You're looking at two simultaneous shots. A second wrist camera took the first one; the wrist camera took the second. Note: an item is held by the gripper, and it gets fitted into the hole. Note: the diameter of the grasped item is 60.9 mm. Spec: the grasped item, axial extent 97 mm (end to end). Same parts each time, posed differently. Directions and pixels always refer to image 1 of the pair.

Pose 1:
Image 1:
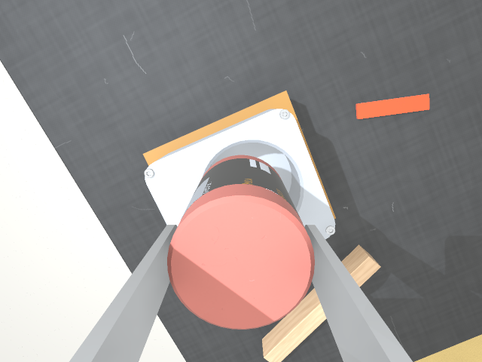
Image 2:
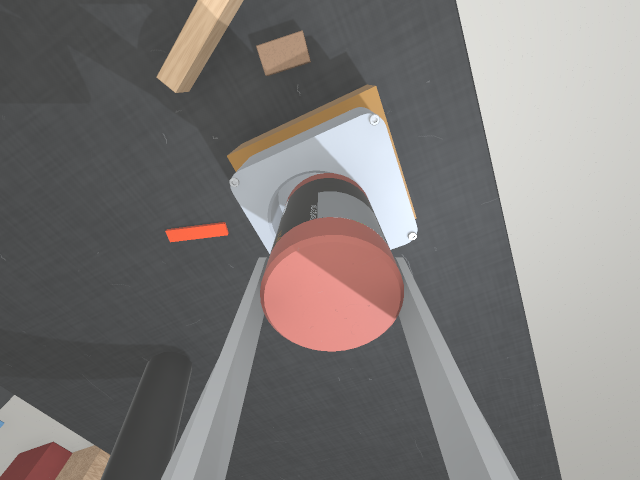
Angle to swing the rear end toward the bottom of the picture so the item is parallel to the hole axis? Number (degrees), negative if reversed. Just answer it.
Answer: -2
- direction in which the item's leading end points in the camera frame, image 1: [0.00, -0.24, 0.97]

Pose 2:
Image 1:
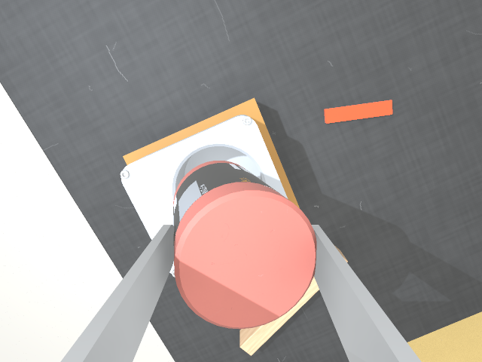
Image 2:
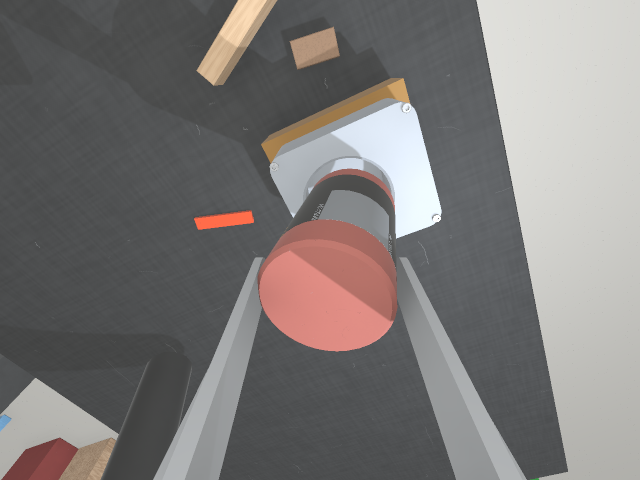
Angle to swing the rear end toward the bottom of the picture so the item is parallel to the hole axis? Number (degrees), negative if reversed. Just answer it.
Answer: +1
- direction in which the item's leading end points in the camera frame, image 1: [-0.20, -0.19, 0.96]
